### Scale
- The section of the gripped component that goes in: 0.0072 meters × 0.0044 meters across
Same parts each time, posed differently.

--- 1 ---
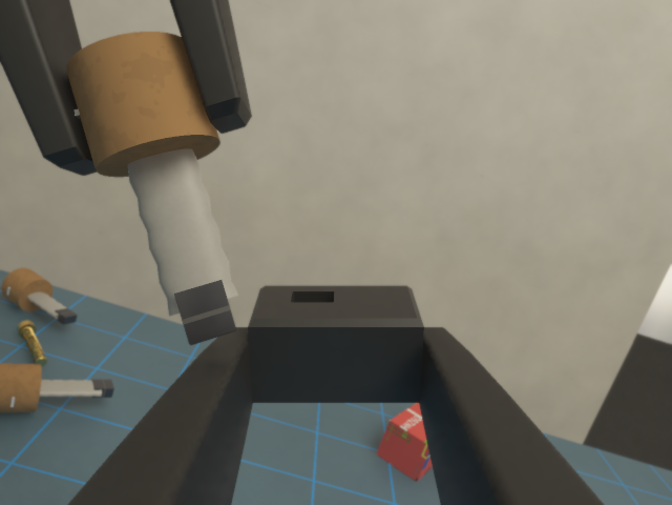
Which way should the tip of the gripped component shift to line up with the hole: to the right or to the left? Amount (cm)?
1.67 cm right
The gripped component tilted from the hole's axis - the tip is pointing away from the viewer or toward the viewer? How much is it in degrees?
22° toward
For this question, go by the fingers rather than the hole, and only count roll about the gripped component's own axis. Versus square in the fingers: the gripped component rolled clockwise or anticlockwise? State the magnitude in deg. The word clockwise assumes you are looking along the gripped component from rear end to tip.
13° anticlockwise
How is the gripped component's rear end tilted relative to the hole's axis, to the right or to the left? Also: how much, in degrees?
14° left

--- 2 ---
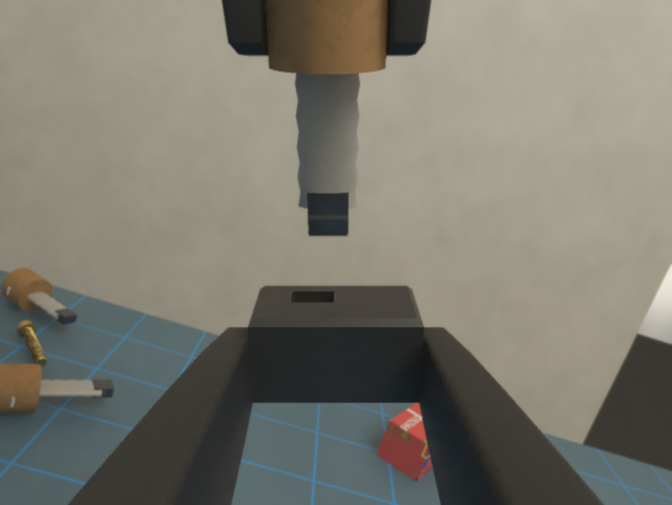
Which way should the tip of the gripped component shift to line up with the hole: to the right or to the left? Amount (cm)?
0.30 cm left
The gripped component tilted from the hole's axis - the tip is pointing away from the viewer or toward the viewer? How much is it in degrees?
5° away
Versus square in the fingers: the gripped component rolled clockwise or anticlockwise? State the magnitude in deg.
0°
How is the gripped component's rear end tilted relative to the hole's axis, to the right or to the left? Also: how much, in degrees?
0°
